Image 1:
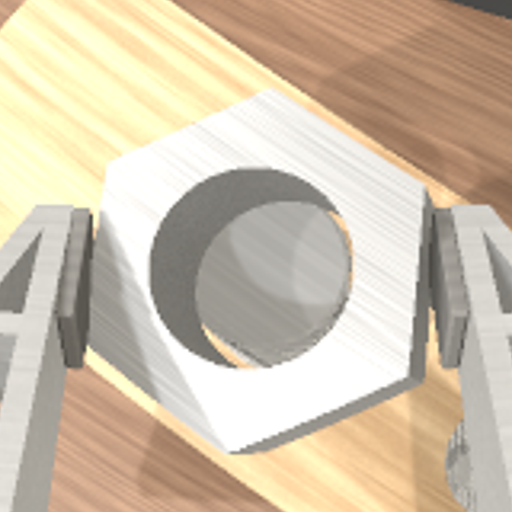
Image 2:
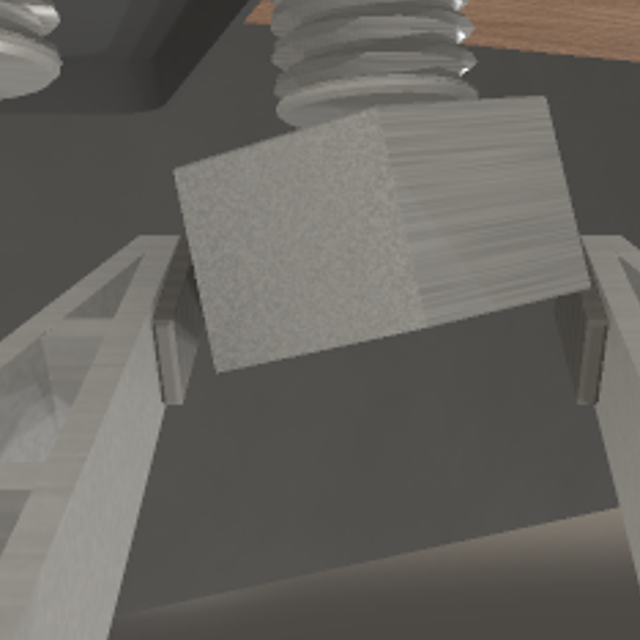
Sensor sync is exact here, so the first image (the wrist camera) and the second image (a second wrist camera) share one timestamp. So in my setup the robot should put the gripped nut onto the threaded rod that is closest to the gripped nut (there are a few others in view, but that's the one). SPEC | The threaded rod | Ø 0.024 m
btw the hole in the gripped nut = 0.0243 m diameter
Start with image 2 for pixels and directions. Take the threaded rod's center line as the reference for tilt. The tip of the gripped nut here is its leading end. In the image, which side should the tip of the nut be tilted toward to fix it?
Right

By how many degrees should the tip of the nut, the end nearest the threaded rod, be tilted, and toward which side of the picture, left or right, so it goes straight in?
9° to the right

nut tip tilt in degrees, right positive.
-9

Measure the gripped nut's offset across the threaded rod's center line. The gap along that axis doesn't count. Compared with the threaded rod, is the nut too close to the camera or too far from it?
Too close

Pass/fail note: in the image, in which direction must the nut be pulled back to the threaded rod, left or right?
Right

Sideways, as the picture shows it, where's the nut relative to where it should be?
Too far left

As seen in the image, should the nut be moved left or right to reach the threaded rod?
Right
